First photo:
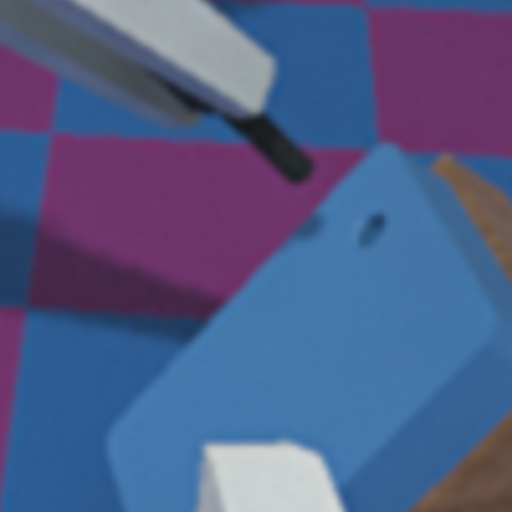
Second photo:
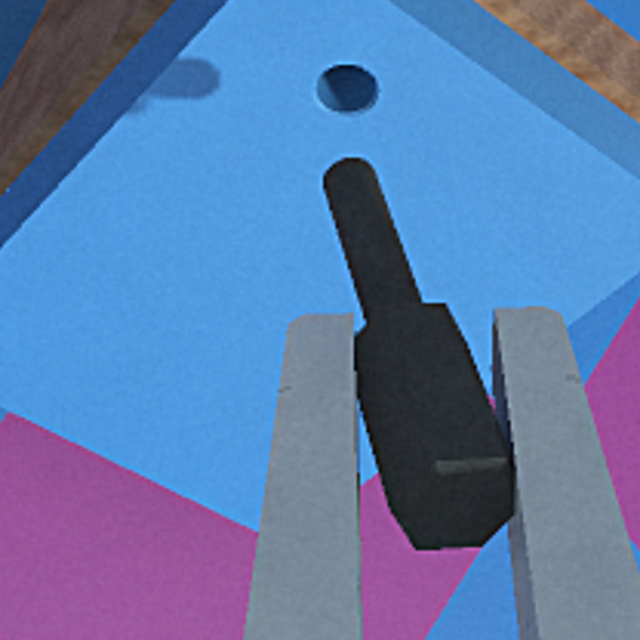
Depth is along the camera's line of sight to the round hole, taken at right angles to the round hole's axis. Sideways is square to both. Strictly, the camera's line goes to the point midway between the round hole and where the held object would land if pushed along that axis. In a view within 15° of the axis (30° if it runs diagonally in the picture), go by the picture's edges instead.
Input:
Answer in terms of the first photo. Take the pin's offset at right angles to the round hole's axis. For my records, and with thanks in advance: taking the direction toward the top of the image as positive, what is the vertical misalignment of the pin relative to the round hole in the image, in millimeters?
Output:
+1 mm

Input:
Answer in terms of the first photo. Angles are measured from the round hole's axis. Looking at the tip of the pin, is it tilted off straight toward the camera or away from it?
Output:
Away

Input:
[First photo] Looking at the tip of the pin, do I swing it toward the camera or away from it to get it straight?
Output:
Toward

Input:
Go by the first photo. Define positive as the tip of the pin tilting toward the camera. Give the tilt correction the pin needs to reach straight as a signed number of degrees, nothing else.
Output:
8

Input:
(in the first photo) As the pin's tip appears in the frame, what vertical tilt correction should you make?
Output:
Tip tilted up

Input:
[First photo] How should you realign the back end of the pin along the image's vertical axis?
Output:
Tilt it down
